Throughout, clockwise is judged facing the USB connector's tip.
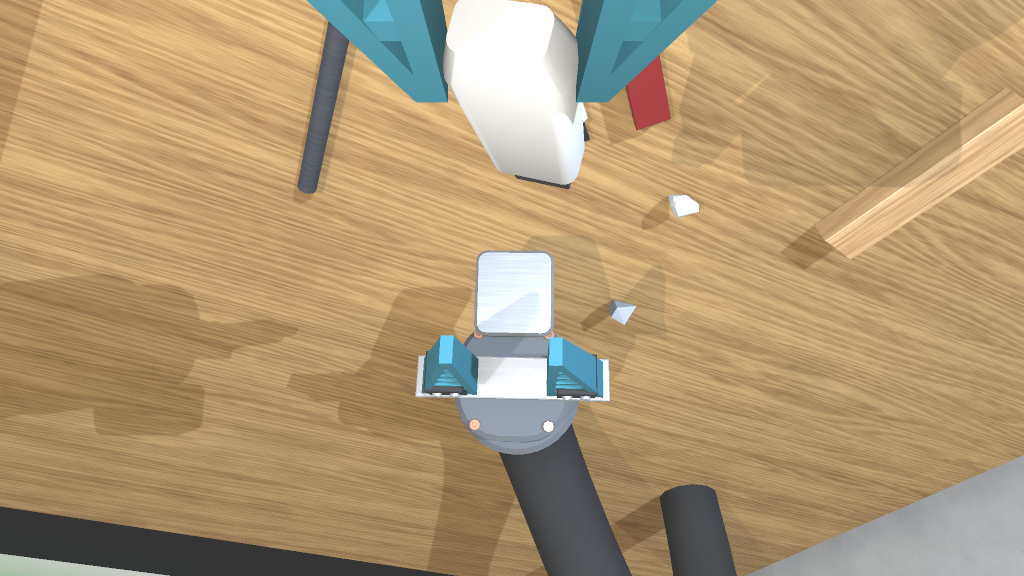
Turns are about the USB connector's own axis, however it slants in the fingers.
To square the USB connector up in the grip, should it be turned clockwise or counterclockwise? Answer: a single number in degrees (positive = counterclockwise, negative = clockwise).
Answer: -15
